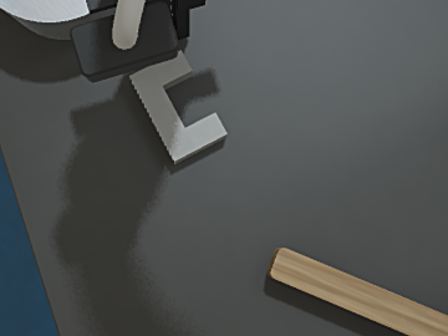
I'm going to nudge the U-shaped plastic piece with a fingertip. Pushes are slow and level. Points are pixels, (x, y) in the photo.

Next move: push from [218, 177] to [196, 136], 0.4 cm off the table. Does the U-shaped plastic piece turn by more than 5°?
No.
